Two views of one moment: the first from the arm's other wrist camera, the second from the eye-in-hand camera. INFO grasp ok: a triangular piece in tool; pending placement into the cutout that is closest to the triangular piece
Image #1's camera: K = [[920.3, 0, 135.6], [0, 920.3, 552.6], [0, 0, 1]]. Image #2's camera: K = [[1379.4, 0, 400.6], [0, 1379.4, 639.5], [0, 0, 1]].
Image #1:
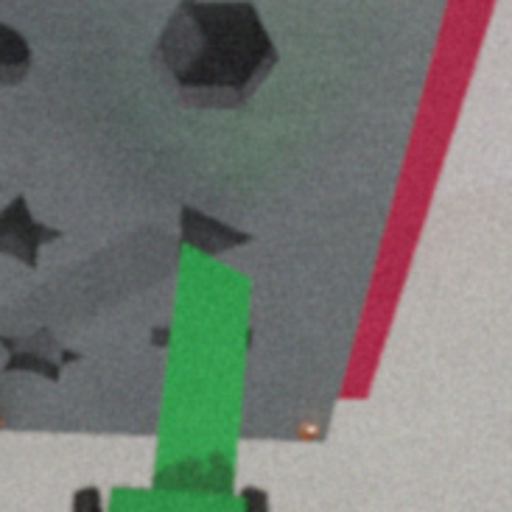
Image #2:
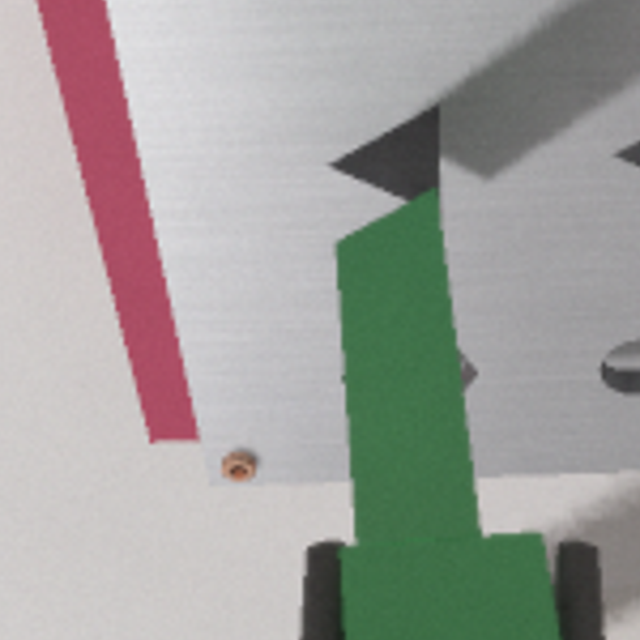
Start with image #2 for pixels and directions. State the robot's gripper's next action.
Tilt the triangular piece's rear end 3° left and 3° toward the camera, pivoting on its tip. Shift the triangular piece 2.4 mm toward the camera. Then guide it straight in.
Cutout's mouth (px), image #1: (205, 237)
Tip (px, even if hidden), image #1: (205, 272)
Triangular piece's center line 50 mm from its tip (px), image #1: (180, 494)
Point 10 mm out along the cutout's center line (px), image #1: (203, 276)
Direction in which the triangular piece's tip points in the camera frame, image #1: [0.12, -0.87, 0.48]
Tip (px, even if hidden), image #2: (402, 233)
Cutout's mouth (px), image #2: (402, 162)
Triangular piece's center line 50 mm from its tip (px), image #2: (436, 549)
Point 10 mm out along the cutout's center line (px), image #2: (404, 211)
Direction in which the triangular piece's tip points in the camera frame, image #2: [-0.07, -0.84, 0.53]
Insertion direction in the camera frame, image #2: [-0.02, -0.82, 0.58]
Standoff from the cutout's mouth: 11.3 mm
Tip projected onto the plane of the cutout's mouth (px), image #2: (400, 178)
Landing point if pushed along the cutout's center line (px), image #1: (206, 228)
